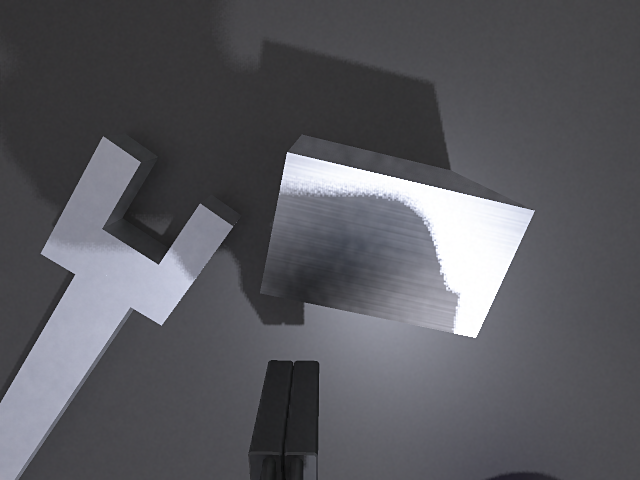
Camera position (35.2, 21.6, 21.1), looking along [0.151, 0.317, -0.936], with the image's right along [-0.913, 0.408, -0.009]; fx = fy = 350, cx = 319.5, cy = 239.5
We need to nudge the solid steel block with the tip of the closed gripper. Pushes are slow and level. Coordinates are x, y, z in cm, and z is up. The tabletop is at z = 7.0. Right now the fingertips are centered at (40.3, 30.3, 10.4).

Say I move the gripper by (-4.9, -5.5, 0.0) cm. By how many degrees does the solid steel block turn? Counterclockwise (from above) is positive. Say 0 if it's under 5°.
-18

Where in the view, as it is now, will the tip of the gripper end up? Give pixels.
(358, 210)

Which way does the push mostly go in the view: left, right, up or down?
up
